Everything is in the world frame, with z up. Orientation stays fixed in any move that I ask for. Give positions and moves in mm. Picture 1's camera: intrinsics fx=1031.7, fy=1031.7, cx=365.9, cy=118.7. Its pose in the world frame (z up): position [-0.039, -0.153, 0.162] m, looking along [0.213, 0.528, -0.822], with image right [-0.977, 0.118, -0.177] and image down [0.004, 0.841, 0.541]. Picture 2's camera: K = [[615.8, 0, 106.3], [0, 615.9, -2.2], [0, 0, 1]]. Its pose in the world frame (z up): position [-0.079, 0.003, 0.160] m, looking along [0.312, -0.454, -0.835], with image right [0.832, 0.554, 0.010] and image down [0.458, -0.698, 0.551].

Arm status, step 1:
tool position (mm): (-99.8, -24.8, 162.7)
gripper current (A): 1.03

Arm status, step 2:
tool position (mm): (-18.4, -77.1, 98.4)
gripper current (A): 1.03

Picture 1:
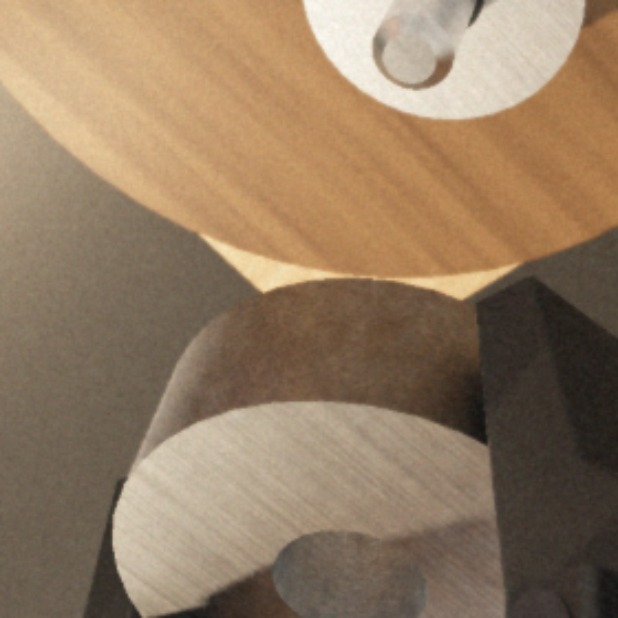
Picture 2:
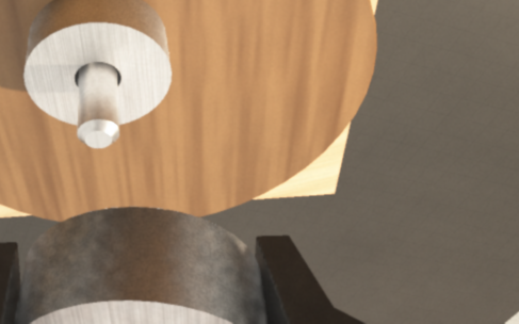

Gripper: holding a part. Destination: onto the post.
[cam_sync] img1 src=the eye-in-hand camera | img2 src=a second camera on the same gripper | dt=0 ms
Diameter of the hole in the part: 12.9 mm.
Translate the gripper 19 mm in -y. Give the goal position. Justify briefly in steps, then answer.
Now at (-18.4, -77.1, 98.4)
Move by (0.0, -19.0, 0.0)
x: -18.4 + 0.0 = -18.4
y: -77.1 - 19.0 = -96.1
z: 98.4 + 0.0 = 98.4
Answer: (-18.4, -96.1, 98.4)
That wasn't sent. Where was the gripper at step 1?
(-99.8, -24.8, 162.7)
